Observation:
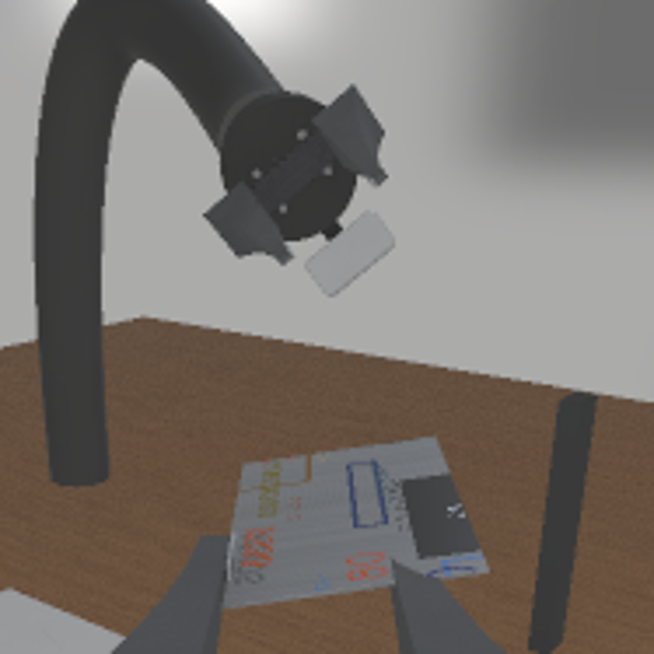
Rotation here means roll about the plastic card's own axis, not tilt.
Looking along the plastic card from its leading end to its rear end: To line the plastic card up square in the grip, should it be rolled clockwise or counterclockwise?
counterclockwise
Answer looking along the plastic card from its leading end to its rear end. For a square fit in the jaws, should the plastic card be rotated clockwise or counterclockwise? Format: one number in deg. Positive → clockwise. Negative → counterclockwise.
-9
